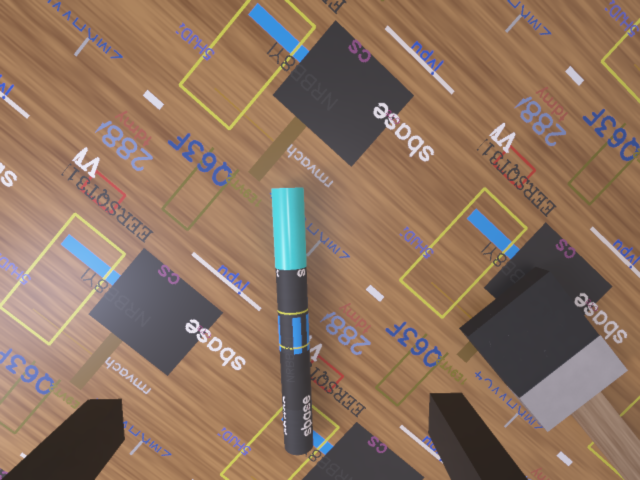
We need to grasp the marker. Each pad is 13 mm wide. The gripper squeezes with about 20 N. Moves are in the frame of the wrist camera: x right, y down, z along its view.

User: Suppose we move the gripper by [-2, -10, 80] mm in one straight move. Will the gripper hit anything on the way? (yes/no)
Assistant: no

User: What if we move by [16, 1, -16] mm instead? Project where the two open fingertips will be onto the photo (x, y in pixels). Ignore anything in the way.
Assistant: [157, 452] and [511, 444]

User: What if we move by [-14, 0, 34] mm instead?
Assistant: [135, 373] and [365, 370]

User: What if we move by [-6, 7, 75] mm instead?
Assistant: [195, 357] and [372, 354]

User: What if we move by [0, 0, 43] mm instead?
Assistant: [183, 365] and [397, 361]

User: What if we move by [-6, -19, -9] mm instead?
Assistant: [83, 360] and [414, 355]

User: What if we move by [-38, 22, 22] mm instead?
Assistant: [50, 448] and [302, 443]

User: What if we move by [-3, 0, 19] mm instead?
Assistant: [147, 389] and [404, 385]
